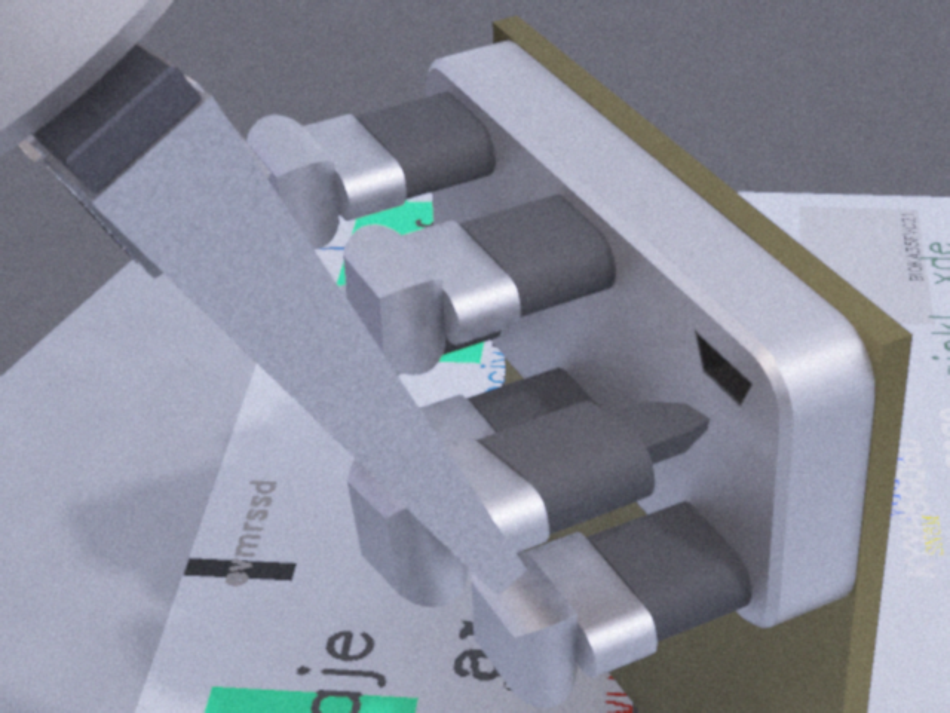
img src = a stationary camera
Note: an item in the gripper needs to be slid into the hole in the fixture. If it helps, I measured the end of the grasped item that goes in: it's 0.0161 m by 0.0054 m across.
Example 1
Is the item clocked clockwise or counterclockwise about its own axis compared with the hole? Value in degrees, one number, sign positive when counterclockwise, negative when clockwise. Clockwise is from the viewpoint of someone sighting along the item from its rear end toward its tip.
13
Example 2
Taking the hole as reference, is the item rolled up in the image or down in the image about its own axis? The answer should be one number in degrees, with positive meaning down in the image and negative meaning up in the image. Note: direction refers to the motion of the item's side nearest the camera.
-13
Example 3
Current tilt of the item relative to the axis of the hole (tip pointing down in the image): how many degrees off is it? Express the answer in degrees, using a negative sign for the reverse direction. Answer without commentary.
-1
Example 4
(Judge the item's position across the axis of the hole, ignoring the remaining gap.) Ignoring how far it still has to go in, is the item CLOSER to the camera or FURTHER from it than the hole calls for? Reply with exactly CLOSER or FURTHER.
FURTHER
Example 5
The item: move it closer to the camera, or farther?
Closer
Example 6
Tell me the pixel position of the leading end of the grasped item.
[698, 417]
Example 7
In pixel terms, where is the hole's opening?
[722, 372]
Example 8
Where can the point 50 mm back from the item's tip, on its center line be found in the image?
[457, 506]
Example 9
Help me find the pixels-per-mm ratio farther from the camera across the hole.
2.5
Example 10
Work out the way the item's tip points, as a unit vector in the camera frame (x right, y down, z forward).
[0.89, -0.30, 0.35]
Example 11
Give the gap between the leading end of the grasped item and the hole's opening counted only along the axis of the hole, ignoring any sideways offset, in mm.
4.5 mm
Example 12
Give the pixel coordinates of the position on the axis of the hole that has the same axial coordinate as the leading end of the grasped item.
[701, 380]
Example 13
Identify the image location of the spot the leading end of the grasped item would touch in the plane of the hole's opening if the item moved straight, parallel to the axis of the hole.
[719, 410]
